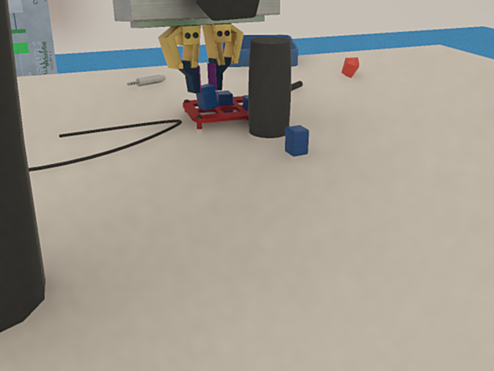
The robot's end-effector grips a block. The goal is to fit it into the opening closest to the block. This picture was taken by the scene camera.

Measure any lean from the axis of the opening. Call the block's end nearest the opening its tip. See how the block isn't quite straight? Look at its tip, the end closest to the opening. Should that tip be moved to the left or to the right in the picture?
Left
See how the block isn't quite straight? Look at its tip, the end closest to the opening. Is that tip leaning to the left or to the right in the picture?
Right
